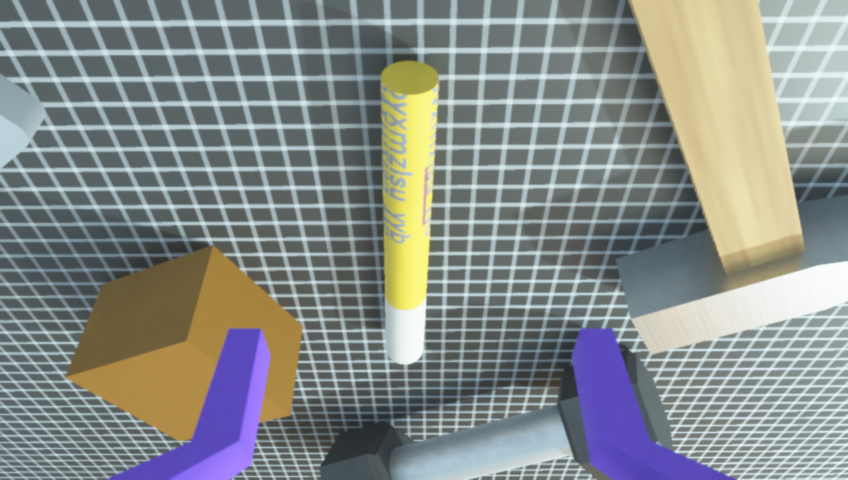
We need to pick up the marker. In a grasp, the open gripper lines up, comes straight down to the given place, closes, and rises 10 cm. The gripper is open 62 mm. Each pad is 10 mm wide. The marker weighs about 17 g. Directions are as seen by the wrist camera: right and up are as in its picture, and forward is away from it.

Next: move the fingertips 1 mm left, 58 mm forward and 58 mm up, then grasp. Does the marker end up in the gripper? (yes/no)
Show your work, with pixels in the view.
Open fingertips: [310, 112] and [524, 112]
Their height above the table: 8 mm
Way in: clear.
The fingers overlap it by 8 mm from their tips.
Width at the pads: 15 mm
Once gripped, the pads press on it about 5° from head-on.
Weight: about 17 g
Center of mass: [406, 244], 58 mm horizontally from the middle of where it's gripped
The pads can hold that.
Answer: yes

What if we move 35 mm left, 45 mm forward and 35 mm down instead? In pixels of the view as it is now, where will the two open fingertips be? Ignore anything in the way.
[176, 446] and [406, 445]
